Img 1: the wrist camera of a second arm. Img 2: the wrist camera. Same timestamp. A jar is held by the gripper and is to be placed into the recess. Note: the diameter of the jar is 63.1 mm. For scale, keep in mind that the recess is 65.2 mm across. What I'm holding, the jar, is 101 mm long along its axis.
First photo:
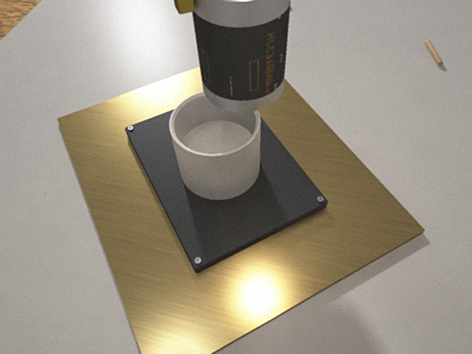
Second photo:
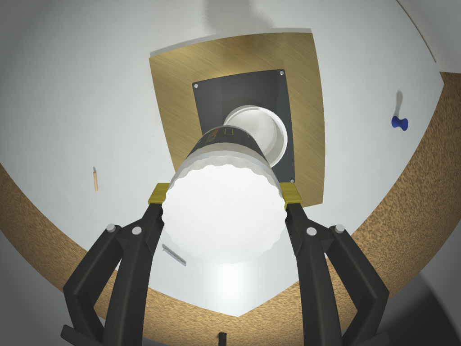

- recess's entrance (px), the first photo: (214, 120)
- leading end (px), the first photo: (243, 85)
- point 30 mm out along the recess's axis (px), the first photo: (211, 91)
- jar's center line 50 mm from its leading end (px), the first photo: (241, 28)
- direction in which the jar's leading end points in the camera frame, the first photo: [0.03, 0.58, 0.81]
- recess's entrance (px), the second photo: (254, 141)
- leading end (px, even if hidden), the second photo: (227, 157)
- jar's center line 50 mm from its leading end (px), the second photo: (226, 178)
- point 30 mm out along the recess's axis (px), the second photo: (258, 148)
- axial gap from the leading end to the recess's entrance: 17.0 mm
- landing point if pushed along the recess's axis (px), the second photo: (227, 152)
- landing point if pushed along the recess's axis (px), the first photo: (243, 101)
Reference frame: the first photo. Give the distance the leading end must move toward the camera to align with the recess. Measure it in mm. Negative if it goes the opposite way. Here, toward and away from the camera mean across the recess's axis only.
+19.0
